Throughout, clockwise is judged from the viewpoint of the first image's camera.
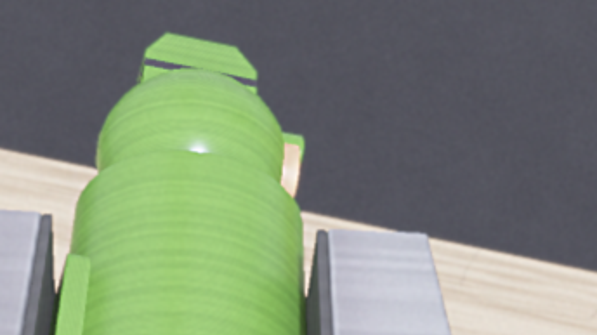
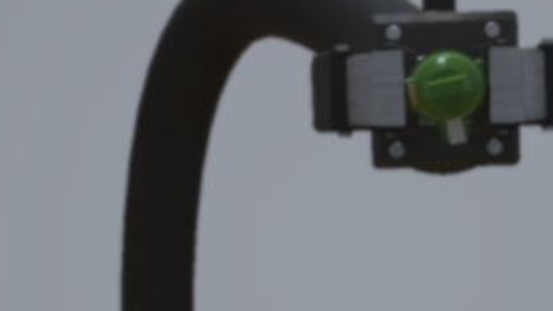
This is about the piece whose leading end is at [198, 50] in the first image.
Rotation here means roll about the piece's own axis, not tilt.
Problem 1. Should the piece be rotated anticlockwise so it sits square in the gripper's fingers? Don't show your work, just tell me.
Yes

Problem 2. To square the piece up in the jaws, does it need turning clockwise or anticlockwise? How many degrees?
Anticlockwise, 11°
